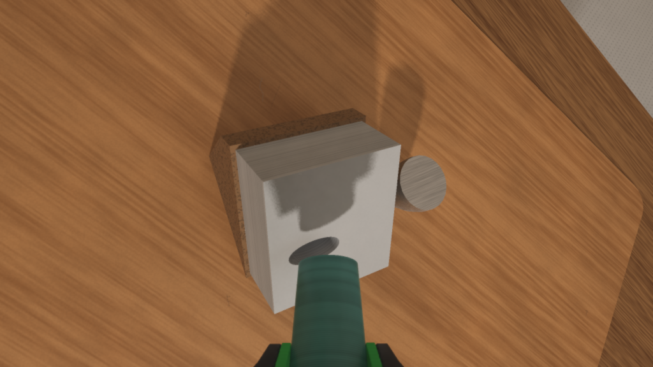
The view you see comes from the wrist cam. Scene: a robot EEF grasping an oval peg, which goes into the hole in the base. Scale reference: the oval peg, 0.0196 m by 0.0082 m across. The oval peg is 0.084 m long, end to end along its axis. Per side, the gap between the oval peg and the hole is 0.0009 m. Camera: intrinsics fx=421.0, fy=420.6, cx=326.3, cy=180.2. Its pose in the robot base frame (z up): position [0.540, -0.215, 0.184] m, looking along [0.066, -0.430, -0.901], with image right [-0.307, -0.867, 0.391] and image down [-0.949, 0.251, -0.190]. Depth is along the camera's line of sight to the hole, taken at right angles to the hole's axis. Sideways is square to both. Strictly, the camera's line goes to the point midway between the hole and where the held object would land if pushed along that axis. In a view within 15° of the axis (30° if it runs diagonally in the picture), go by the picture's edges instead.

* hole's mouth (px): (314, 250)
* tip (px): (328, 264)
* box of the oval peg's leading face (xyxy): [299, 254, 357, 274]
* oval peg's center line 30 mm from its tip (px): (328, 338)
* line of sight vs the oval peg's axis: 40°
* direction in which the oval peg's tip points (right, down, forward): [0.00, -0.48, 0.88]
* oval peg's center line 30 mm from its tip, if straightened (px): (382, 328)
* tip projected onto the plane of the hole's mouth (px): (305, 237)
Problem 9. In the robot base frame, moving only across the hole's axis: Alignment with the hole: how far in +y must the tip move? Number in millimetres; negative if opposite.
-4
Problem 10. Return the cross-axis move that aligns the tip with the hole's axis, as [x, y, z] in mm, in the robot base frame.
[-6.2, -3.9, -5.0]
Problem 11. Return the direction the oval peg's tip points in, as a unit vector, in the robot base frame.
[0.52, -0.50, -0.70]
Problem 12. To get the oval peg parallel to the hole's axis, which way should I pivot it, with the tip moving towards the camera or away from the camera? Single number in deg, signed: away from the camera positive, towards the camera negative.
-17
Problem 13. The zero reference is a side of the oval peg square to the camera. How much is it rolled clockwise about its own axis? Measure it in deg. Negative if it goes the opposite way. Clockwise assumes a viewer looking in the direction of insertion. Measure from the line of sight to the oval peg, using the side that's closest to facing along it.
0
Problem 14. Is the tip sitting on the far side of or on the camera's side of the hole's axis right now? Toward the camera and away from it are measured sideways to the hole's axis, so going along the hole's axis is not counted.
camera's side
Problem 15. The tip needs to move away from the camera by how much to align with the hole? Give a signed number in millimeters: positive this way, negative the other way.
9
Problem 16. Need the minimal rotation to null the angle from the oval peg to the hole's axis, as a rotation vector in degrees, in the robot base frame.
[23, -2, 19]
